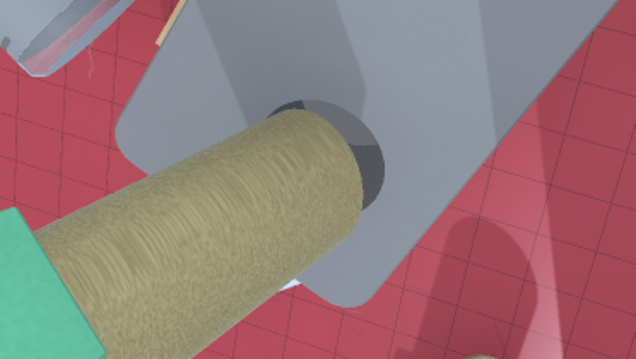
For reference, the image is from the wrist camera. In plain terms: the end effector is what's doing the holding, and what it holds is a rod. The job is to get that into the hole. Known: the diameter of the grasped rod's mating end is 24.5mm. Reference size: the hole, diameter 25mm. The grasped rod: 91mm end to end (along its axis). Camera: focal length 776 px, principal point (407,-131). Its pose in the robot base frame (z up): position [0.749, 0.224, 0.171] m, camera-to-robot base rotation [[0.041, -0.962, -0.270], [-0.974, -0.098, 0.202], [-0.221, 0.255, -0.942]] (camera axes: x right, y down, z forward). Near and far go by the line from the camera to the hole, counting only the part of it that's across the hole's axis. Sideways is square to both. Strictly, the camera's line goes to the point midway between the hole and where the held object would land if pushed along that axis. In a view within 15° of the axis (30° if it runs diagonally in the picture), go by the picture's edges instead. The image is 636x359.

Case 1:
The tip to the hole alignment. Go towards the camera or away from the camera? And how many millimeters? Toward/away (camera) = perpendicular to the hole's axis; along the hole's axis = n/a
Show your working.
Tip at (313,173), hole at (319,160)
Gap along the axis ≈ 4.0 mm
Pushed straight in, it lands at (320,160)
Its miss has a component of 0.7 px towards the camera
Scale that way ≈ 4.44 px/mm
Offset = 0.7 / 4.44 = 0.2 mm
So: 0.2 mm away

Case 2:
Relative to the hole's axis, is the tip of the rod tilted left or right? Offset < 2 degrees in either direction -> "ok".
Right

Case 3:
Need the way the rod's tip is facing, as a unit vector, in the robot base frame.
[-0.15, -0.34, -0.93]

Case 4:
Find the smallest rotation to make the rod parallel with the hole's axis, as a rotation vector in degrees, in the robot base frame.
[20, -9, 0]

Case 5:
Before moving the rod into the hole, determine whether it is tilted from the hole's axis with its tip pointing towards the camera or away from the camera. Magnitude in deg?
0 degrees

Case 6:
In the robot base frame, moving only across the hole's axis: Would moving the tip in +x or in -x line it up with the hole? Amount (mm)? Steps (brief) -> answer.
Move right ≈ -0.2 mm, along [-0.40, -0.92, 0.00]
Move away from the camera ≈ 0.2 mm, along [-0.92, 0.40, 0.00]
x: -0.2 × -0.4 + 0.2 × -0.92 = -0.1 mm
So: 0.1 mm -x

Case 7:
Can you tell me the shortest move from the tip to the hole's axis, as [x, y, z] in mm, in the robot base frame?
[-0.1, 0.2, 0.0]

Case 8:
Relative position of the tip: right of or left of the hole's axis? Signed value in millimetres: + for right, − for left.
0.2
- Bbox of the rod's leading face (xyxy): [269, 116, 360, 231]
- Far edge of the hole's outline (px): (293,207)
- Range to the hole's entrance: 15.4 cm
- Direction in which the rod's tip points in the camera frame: [0.53, -0.06, 0.85]
